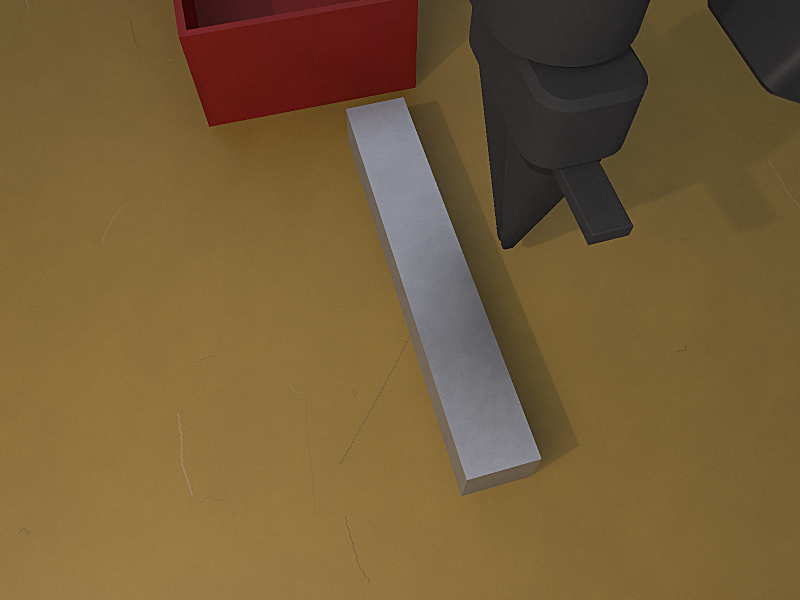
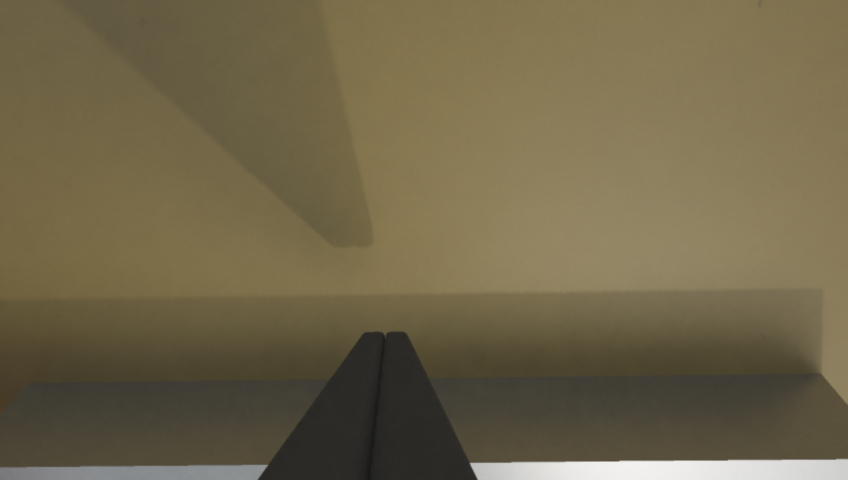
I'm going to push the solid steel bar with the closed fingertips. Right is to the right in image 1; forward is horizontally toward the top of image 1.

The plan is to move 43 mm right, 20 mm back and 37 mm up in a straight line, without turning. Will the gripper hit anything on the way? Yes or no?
No
